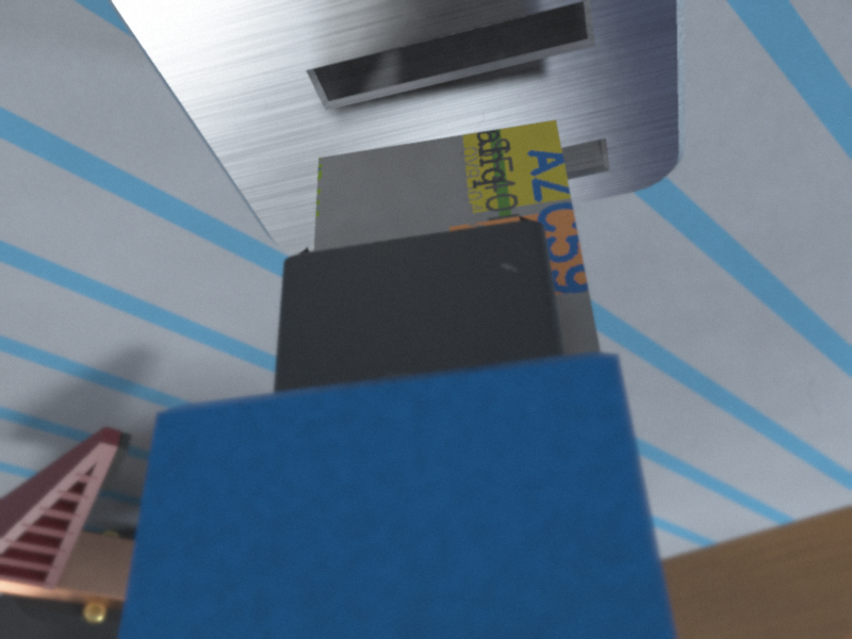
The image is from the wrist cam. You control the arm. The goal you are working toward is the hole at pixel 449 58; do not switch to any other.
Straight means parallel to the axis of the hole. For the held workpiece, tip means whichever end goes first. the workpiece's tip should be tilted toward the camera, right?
yes
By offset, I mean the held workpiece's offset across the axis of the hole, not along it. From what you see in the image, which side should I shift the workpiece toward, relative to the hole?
The right
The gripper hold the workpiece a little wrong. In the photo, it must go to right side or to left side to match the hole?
Right side
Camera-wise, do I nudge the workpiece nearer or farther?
nearer
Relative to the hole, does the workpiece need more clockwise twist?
No.
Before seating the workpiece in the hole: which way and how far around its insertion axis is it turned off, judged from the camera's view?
clockwise 5°
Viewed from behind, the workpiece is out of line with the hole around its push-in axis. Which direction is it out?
Clockwise
